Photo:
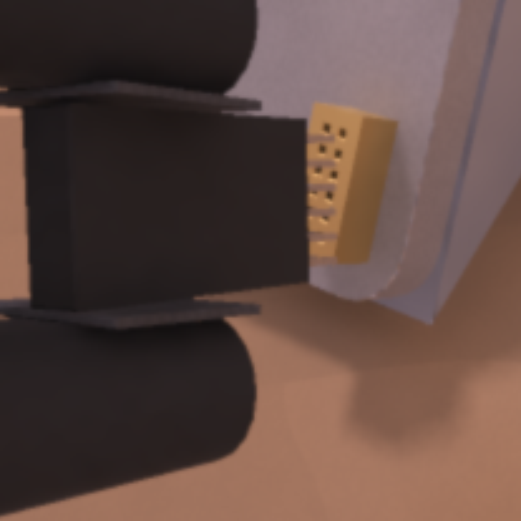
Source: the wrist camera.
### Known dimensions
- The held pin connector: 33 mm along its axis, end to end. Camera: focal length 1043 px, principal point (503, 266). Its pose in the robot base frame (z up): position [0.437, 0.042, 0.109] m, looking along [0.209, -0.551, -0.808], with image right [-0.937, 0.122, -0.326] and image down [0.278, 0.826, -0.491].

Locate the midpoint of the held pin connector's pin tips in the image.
(323, 199)
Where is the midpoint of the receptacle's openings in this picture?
(323, 183)
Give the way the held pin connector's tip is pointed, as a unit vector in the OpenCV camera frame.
[0.51, -0.08, 0.86]
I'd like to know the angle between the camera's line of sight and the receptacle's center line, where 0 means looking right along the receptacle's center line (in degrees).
42
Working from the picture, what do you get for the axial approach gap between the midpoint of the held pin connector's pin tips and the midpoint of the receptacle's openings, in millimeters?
10.7
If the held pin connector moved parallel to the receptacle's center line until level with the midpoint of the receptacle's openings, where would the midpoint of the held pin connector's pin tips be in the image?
(387, 201)
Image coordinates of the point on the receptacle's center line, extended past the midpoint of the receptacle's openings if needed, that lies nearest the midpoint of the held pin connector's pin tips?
(257, 179)
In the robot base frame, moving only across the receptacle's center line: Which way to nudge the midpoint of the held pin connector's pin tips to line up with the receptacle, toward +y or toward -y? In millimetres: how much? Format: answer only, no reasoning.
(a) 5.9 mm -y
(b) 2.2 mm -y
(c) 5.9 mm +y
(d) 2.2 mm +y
a
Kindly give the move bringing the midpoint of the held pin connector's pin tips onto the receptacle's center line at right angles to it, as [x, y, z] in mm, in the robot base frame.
[8.1, -5.9, -0.2]
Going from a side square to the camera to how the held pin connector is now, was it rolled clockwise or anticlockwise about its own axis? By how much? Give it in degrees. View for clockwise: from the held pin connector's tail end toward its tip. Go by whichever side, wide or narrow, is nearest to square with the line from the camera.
2° clockwise
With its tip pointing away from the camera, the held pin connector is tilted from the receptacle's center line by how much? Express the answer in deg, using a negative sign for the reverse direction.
2
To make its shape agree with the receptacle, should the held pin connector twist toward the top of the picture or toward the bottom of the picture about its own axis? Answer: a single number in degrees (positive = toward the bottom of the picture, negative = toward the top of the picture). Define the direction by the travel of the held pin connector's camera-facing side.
15
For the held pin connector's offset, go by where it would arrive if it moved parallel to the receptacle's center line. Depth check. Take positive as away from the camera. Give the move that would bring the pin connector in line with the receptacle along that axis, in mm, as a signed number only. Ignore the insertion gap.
+9.9
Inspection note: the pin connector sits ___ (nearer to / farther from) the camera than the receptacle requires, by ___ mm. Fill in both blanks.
Nearer to, 9.9 mm
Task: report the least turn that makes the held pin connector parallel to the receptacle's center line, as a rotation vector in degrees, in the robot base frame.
[3, 0, -1]
